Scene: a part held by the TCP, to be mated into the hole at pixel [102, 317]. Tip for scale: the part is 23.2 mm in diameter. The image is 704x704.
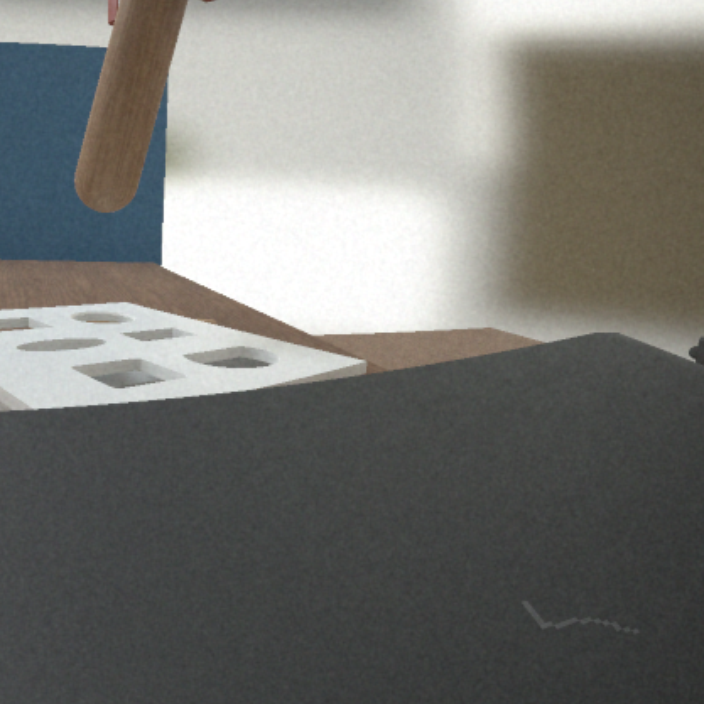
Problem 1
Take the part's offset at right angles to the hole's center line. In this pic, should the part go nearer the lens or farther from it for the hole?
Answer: Farther
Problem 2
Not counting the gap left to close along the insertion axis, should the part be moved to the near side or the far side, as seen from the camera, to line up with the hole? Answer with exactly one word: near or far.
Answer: far
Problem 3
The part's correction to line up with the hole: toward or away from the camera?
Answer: Away
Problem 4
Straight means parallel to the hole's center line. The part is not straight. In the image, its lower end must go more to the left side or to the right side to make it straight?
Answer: right
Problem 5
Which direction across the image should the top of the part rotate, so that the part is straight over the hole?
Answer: Left
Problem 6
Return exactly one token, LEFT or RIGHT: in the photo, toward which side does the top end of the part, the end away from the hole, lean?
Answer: RIGHT
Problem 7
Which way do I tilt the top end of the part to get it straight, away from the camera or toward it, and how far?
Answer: Away from the camera, 11 degrees
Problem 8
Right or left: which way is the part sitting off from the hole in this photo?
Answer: left
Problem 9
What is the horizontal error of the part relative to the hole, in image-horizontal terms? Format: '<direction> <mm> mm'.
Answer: left 2.8 mm
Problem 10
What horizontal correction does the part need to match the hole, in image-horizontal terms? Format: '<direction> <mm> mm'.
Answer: right 2.8 mm
